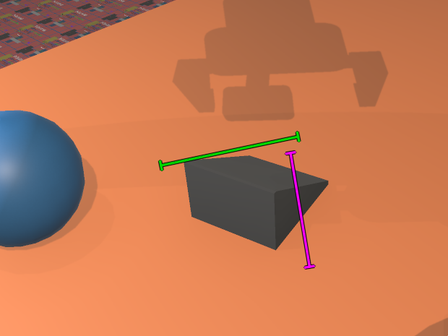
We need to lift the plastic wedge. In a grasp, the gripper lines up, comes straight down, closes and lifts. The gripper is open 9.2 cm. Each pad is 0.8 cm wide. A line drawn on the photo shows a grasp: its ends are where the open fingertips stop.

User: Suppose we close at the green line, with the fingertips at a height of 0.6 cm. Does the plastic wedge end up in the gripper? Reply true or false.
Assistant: false
